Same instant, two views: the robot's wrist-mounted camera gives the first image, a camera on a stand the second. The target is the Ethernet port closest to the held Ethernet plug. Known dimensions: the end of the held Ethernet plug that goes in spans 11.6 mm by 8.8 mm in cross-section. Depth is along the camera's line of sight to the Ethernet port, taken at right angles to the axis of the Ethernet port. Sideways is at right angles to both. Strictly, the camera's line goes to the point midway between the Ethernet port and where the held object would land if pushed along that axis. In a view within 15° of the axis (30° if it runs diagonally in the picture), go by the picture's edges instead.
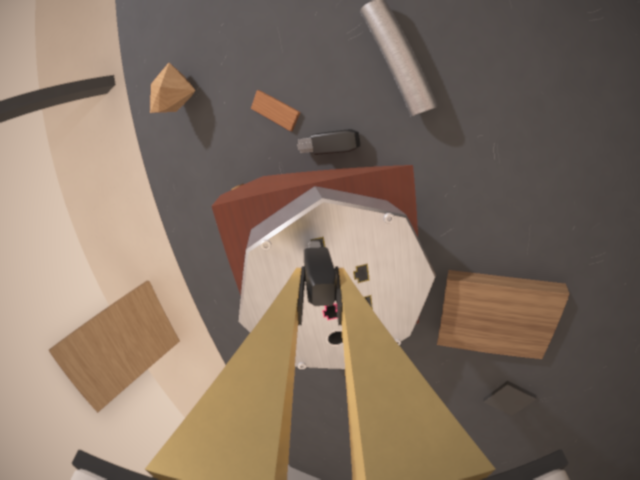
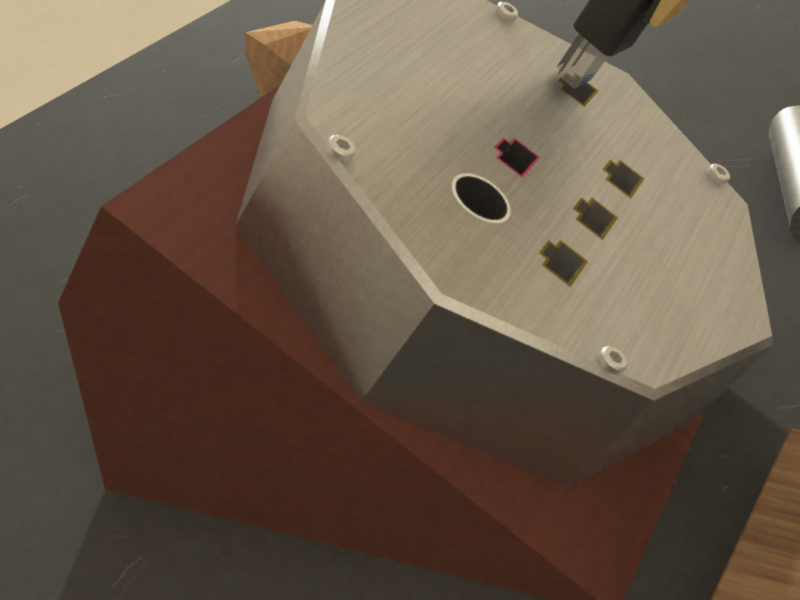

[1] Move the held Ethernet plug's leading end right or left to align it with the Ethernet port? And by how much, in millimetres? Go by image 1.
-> right, 3.4 mm

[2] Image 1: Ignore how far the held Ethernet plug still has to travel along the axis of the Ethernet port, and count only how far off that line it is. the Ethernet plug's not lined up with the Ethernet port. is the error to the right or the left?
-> to the left

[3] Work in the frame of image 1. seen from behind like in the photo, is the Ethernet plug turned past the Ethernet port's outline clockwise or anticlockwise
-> clockwise

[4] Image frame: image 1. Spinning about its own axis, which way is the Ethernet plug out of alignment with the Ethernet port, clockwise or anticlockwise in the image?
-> It's out clockwise.
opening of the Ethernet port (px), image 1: [318, 247]
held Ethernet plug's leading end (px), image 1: [313, 250]
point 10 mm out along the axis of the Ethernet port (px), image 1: [321, 254]
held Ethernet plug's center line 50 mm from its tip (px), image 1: [323, 293]
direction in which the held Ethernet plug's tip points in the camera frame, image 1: [-0.10, -0.37, 0.92]
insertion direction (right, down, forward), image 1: [-0.13, -0.37, 0.92]
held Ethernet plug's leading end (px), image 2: [574, 77]
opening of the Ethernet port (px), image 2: [579, 89]
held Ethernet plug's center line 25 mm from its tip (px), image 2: [621, 8]
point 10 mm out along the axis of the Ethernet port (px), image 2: [599, 63]
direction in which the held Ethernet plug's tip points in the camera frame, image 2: [-0.43, 0.65, 0.63]
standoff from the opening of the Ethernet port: 2.0 mm
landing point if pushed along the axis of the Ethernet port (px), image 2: [570, 82]
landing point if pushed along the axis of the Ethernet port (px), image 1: [313, 248]

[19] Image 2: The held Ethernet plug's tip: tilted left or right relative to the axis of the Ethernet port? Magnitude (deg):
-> right, 1.7 deg
